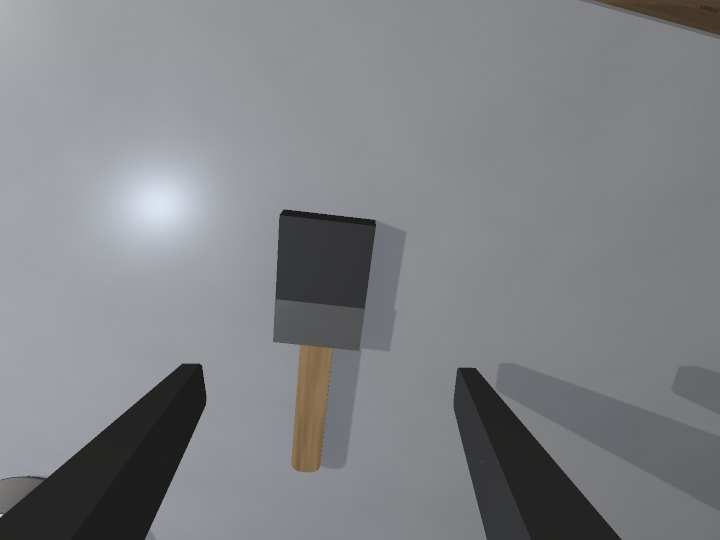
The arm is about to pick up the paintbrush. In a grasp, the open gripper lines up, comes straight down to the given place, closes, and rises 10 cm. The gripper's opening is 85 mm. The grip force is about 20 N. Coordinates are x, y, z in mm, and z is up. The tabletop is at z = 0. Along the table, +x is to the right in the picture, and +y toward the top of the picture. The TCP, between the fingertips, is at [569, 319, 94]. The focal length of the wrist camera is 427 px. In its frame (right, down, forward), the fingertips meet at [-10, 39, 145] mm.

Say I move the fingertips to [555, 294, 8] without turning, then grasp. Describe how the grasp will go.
It's held firmly, and lifts cleanly.
